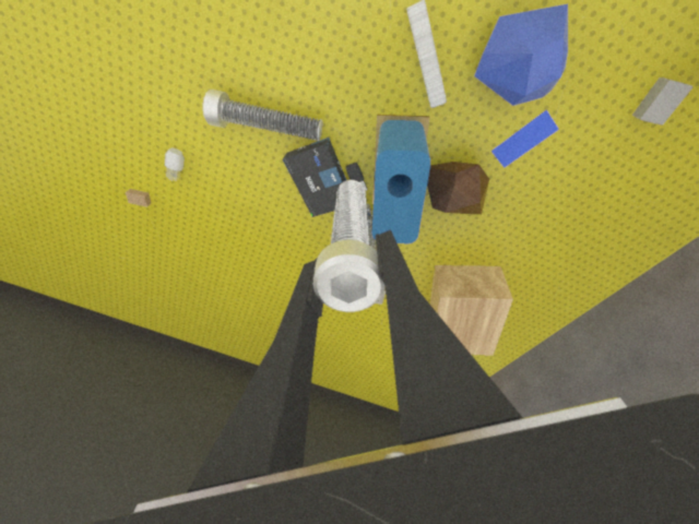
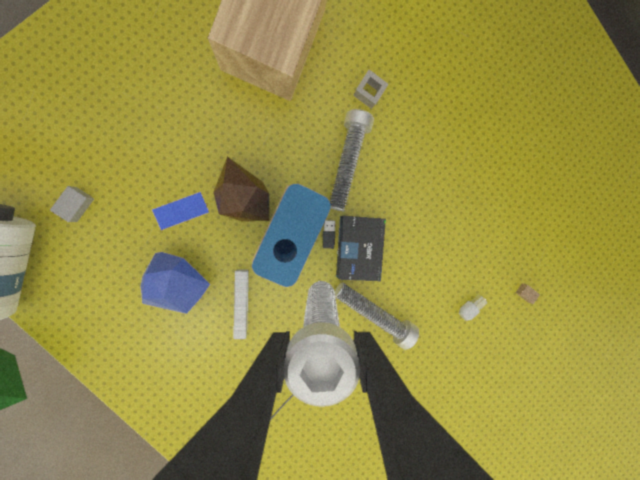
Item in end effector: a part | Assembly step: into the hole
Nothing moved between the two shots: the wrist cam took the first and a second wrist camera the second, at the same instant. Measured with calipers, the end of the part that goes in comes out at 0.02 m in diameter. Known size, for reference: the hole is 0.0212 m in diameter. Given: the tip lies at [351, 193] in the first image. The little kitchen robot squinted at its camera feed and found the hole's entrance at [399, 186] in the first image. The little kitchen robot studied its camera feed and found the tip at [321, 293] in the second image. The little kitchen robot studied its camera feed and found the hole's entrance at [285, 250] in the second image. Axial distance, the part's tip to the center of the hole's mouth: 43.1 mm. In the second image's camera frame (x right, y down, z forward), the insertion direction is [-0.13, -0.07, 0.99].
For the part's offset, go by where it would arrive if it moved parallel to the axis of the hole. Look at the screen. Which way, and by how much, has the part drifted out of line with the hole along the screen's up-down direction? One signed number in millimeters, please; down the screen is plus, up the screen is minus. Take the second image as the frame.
+28.1 mm

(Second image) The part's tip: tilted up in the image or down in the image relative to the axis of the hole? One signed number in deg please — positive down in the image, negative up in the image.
-3.3

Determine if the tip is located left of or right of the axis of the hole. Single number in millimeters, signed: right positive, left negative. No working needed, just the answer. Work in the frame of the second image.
26.2

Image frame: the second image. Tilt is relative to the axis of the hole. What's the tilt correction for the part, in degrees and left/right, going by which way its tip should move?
7.7° left
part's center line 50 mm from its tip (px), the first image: [350, 226]
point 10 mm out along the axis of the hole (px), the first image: [400, 191]
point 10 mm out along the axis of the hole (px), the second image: [285, 252]
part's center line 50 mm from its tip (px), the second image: [321, 318]
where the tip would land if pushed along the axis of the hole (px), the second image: [314, 281]
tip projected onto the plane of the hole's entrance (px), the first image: [356, 167]
